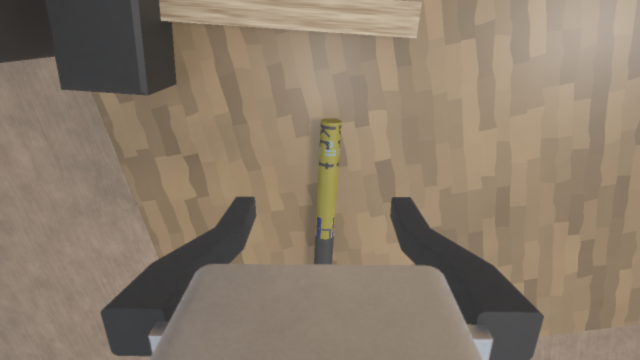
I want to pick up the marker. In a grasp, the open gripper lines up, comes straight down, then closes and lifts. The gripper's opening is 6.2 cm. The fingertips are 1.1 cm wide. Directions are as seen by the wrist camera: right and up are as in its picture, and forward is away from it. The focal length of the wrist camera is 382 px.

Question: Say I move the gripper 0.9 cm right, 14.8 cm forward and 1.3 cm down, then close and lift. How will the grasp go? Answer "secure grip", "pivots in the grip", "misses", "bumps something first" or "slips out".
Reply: secure grip

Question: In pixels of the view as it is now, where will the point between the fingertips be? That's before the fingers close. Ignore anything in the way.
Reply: (331, 210)

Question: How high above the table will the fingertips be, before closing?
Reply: 0.6 cm
